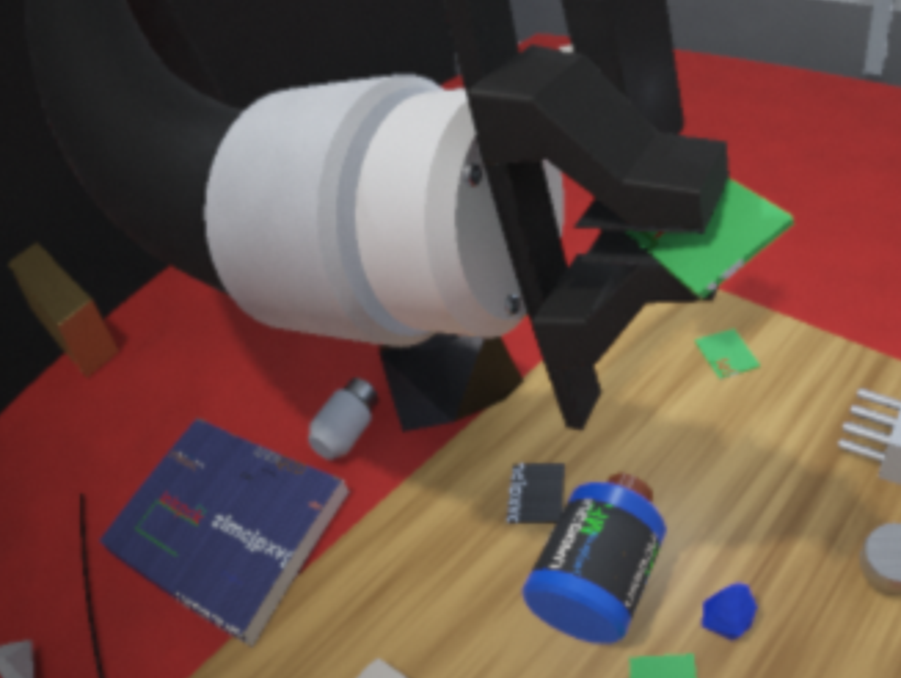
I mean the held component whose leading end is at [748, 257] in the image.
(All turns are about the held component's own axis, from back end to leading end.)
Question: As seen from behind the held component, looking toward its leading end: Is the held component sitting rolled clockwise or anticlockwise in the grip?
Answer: clockwise
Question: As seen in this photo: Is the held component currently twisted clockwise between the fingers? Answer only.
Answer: no
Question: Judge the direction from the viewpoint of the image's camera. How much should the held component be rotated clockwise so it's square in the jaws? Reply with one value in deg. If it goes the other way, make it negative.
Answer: +18
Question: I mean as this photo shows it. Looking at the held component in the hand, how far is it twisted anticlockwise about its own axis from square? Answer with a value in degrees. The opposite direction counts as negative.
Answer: +18
